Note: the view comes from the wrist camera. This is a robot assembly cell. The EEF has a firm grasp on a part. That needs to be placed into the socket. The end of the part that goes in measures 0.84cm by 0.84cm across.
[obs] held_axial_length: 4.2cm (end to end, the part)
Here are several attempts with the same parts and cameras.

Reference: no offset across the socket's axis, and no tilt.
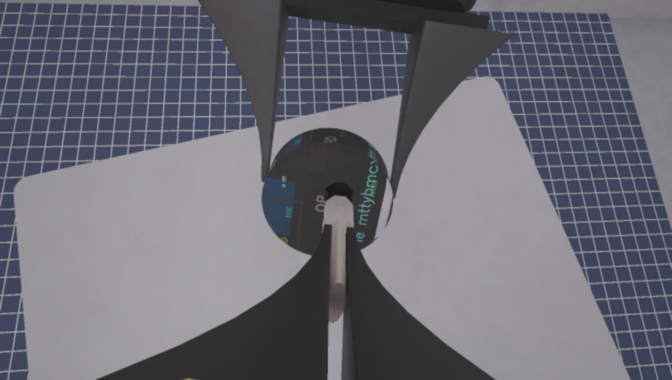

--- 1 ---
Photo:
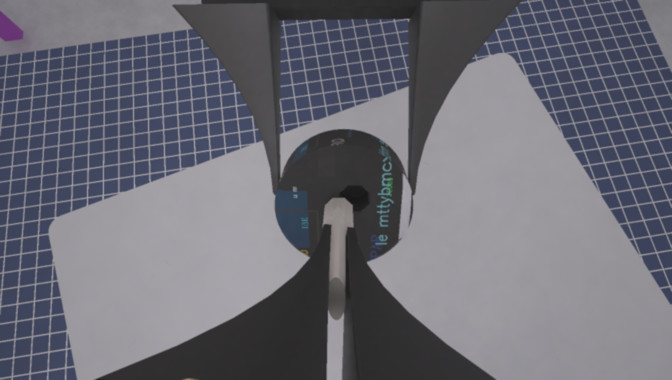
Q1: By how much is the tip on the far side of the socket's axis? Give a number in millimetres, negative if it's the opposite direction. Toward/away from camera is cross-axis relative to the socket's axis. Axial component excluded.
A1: +3

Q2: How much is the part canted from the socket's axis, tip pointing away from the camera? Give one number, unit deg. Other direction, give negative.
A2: +3

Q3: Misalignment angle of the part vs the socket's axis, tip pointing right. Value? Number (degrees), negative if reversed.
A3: 0
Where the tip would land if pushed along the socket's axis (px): (338, 207)

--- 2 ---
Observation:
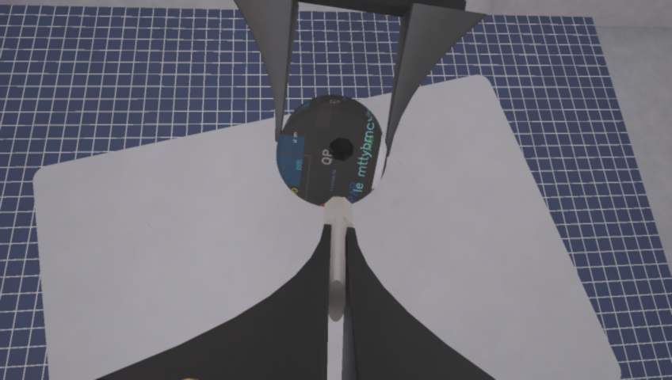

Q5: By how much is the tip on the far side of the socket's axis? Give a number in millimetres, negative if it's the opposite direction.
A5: +6

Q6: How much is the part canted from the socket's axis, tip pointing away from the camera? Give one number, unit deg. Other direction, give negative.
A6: 0

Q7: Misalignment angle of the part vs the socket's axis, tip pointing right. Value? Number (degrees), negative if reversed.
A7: 0
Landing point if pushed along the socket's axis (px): (339, 163)

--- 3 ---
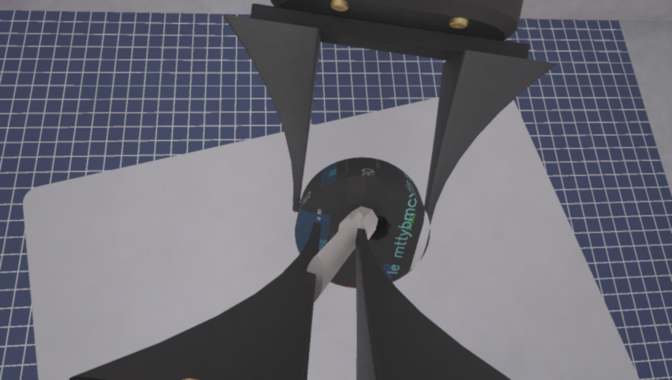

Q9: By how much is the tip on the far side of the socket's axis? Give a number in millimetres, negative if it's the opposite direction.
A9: -5

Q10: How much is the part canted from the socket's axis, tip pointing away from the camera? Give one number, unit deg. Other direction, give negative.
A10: +14

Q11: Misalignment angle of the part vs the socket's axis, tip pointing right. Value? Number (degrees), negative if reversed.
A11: +16
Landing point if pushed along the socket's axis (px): (363, 217)

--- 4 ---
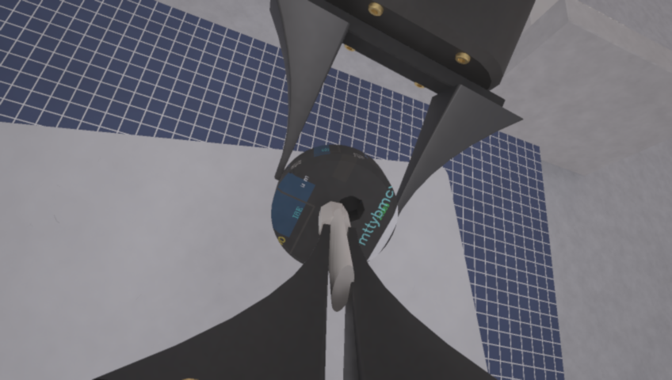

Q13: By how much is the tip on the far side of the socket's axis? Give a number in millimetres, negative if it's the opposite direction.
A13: -4

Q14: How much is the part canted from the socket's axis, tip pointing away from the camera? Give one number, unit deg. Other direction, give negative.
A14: 0

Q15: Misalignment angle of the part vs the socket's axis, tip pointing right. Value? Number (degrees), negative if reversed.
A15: 0
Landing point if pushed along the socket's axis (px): (331, 201)

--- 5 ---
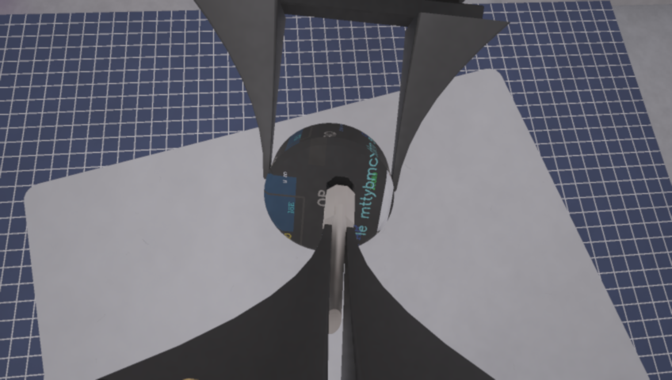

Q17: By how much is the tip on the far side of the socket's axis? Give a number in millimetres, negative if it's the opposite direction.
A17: -3

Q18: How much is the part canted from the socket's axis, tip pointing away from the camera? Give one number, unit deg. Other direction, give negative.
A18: -16

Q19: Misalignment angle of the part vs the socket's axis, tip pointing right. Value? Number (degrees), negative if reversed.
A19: +1
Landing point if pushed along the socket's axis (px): (340, 180)

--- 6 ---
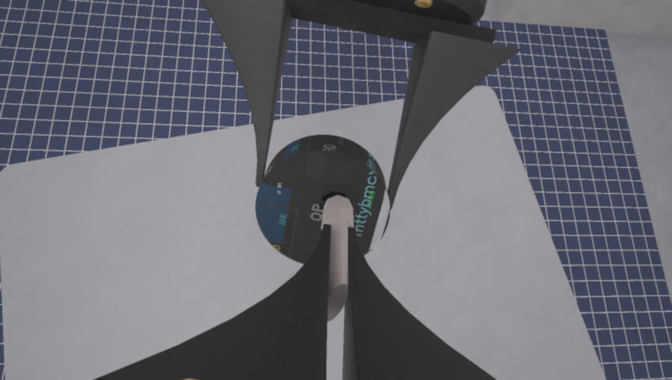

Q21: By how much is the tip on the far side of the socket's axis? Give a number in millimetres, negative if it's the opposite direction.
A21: -1

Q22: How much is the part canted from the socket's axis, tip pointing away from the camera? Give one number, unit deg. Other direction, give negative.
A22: 0

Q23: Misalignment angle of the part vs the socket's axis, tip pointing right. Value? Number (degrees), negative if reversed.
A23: 0
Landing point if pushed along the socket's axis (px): (338, 201)
